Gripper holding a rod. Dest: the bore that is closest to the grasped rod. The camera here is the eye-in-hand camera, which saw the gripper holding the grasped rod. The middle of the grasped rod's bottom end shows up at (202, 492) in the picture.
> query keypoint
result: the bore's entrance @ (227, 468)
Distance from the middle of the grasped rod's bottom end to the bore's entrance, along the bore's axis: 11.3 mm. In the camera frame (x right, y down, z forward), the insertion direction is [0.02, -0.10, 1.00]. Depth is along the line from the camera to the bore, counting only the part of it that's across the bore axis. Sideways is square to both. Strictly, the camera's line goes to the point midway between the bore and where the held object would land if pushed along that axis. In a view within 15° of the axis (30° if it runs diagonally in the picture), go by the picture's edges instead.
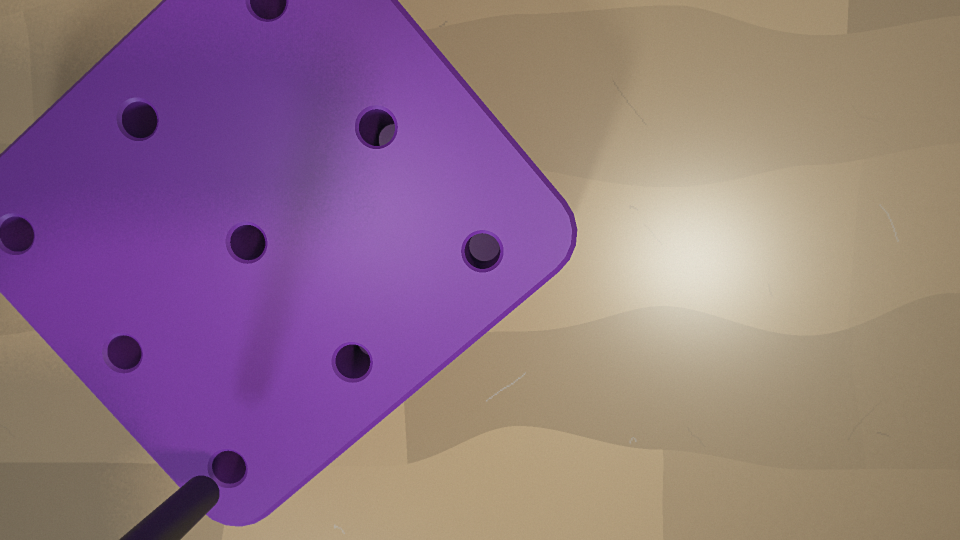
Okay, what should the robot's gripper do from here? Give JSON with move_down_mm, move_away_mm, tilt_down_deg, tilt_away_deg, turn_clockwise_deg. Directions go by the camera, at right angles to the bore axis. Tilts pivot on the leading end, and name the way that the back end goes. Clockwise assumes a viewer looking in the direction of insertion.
{"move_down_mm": 0.0, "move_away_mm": 0.0, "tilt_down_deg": 1, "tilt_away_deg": 0, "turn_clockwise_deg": 0}
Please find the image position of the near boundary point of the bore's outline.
(239, 457)
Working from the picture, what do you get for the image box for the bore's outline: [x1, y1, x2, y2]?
[210, 451, 244, 485]
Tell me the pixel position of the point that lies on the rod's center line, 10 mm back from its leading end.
(174, 518)
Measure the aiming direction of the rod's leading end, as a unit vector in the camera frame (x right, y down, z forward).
[0.04, -0.09, 0.99]
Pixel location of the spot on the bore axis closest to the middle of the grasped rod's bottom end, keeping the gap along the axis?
(202, 492)
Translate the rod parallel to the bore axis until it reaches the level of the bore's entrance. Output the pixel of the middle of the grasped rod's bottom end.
(227, 468)
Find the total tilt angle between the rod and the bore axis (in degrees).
0.7
